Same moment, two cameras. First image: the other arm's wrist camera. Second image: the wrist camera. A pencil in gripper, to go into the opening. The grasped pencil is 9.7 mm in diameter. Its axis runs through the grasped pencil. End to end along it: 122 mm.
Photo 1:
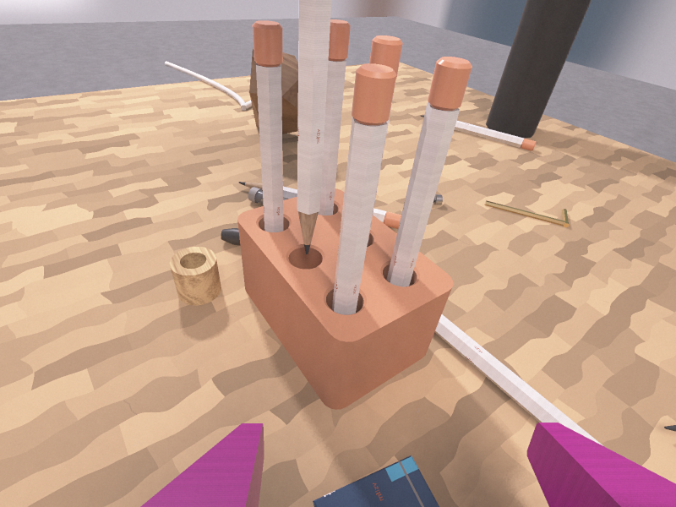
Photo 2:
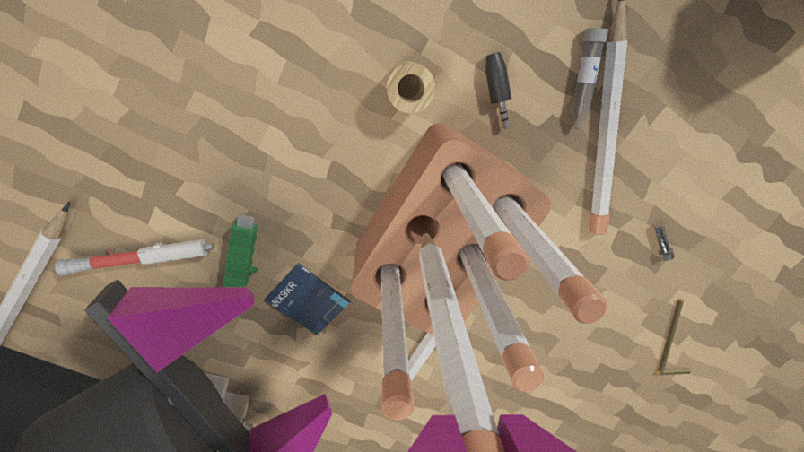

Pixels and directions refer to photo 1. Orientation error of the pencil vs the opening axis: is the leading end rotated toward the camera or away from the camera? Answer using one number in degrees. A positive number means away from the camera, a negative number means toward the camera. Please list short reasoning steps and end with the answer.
Leading end at (306, 253)
50 mm back along its center line: (310, 137)
If it were straight, that would be at (311, 137)
The difference has a component of 0.2 px toward the camera
At about 1.23 px/mm, that's 0.2 / 1.23 = 0.2 mm
Its back end leans asin(0.2 / 50) = 0° that way
Answer: 0
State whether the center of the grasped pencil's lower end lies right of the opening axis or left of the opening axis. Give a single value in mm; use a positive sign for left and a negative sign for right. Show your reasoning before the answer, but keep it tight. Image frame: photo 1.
Leading end at (306, 253), opening at (305, 256)
Gap along the axis ≈ 0.7 mm
Pushed straight in, it lands at (306, 254)
Its miss has a component of 1.1 px right
Scale that way ≈ 2.42 px/mm
Offset = 1.1 / 2.42 = 0.5 mm
Answer: -0.5
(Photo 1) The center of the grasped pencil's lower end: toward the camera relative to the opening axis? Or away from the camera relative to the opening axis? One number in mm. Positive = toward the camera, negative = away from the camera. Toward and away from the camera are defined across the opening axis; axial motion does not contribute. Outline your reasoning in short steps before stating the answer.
Photo 1: leading end at (306, 253), opening at (305, 256)
Photo 2: leading end at (424, 231), opening at (422, 230)
Let g be the gap along the axis, d the offset away from photo 1's camera, and s the offset to the right in photo 1
s ≈ 0.4 mm
In photo 1 it looks 1.0 mm out along the axis: 0.76 g + 0.65 d = 1.0
In photo 2 it looks 0.9 mm across the axis (right is positive): 0.98 d + 0.2 s = 0.9
Solving: g = 0.6 mm, d = 0.8 mm
Answer: -0.8
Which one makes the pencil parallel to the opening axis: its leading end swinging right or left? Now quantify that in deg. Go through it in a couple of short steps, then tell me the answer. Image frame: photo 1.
Leading end at (306, 253)
50 mm back along its center line: (310, 137)
If it were straight, that would be at (311, 137)
The difference has a component of 0.8 px left
At about 3.05 px/mm, that's 0.8 / 3.05 = 0.3 mm
Its back end leans asin(0.3 / 50) = 0° that way
Answer: 0°
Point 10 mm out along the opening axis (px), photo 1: (306, 236)
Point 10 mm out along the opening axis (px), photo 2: (424, 240)
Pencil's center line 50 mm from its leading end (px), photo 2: (439, 290)
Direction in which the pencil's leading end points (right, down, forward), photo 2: [-0.05, -0.38, 0.92]
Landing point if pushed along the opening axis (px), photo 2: (424, 230)
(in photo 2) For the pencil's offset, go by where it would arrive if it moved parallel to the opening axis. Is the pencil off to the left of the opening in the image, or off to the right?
It's off to the right.
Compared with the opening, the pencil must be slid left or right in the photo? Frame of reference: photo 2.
Left
